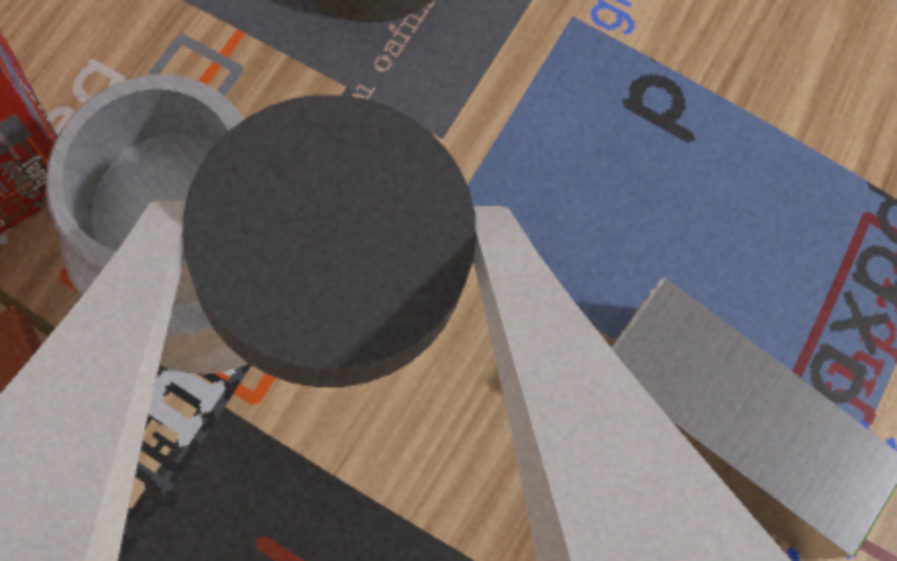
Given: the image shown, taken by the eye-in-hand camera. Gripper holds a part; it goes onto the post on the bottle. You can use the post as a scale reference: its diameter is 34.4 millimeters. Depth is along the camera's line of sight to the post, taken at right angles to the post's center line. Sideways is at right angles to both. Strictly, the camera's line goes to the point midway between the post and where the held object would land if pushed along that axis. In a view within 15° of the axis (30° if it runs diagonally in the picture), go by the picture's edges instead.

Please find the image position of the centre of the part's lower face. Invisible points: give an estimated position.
(328, 253)
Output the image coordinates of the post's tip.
(147, 169)
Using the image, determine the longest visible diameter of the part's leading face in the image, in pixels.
274
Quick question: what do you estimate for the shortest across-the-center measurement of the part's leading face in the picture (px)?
257
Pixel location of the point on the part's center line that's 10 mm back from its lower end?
(329, 228)
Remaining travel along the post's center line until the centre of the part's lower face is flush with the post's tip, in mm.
5 mm
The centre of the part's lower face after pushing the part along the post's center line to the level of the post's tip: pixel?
(331, 264)
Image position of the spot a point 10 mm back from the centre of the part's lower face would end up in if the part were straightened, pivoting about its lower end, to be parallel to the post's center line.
(323, 230)
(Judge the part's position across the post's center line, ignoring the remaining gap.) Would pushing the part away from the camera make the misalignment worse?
No
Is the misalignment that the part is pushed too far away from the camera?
No
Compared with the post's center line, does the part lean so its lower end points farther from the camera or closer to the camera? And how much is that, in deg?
0°
